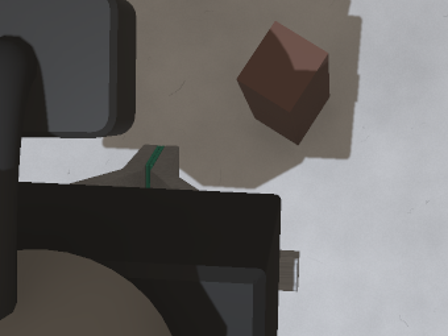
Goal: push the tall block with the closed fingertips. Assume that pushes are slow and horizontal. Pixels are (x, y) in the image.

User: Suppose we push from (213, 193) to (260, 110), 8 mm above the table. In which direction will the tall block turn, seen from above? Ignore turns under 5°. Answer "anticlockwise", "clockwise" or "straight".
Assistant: clockwise
